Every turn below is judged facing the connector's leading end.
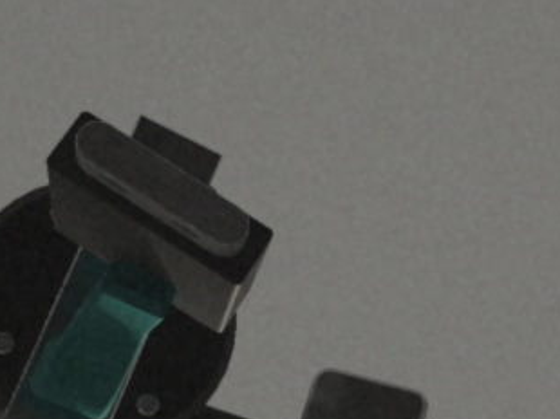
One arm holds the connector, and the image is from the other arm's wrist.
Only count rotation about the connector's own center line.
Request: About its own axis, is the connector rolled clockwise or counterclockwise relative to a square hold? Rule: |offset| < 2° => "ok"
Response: Clockwise
